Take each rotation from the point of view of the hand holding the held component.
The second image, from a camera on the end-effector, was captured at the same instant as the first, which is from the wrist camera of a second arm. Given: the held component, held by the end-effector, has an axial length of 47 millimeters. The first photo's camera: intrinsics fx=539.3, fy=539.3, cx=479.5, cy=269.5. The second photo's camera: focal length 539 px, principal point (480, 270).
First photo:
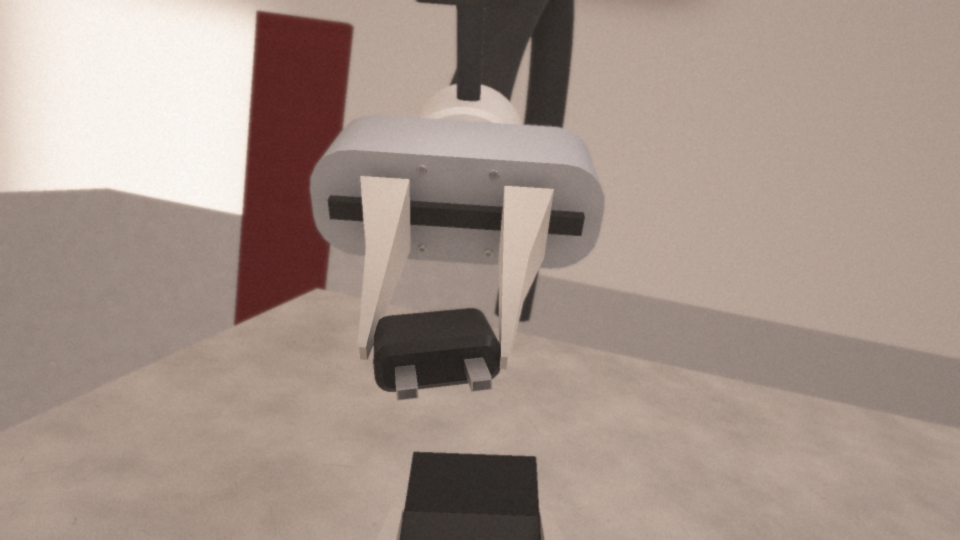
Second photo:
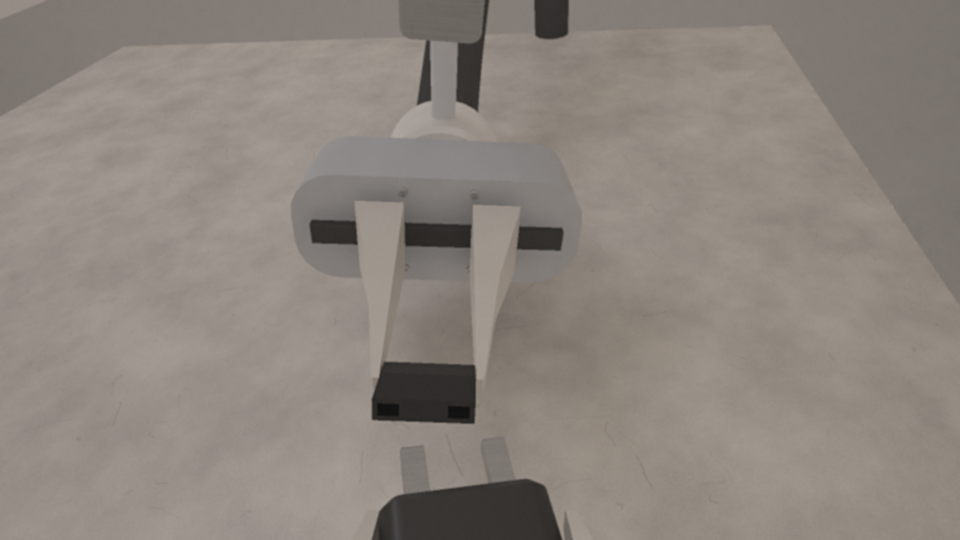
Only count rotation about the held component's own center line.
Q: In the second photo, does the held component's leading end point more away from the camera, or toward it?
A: Away
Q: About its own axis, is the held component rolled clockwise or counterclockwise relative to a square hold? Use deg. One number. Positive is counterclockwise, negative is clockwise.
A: -6
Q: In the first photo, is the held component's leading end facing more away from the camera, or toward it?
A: Toward
